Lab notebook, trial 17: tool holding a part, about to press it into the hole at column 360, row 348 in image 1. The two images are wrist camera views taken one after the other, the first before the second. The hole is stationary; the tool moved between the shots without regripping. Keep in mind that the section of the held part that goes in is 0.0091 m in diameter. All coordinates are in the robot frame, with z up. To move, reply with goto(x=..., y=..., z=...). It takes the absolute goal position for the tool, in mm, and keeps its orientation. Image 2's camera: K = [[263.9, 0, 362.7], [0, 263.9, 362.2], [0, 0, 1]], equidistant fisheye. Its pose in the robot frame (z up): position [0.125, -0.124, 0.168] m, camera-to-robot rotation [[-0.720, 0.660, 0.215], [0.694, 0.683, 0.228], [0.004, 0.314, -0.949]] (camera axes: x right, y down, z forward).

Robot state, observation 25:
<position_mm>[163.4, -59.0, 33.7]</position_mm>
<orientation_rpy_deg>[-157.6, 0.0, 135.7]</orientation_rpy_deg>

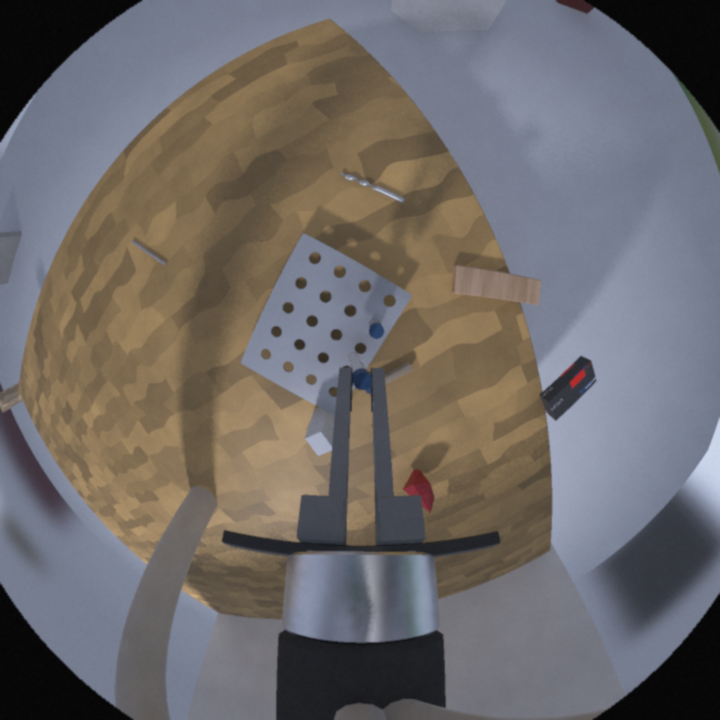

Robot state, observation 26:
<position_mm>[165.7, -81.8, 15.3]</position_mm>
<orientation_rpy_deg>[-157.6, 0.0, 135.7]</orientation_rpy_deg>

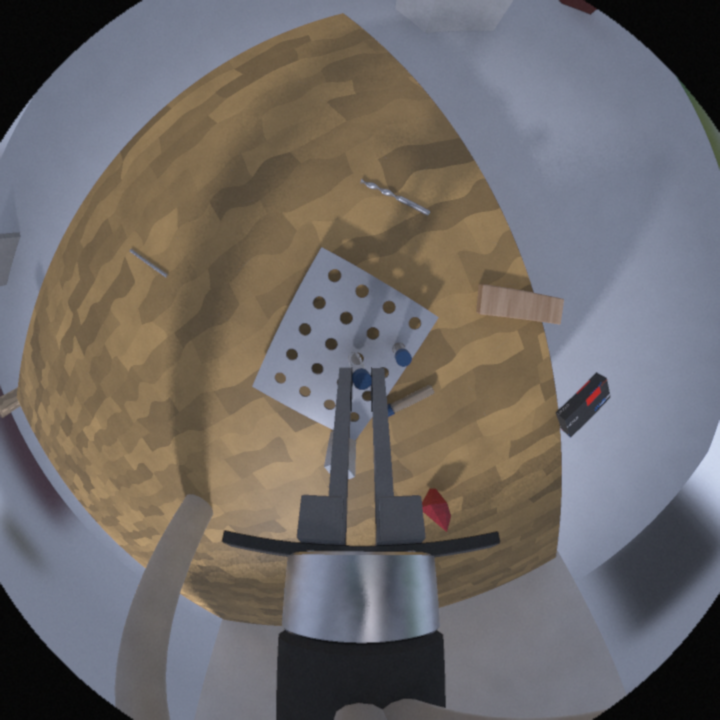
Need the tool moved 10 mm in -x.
goto(x=155.7, y=-81.8, z=15.3)
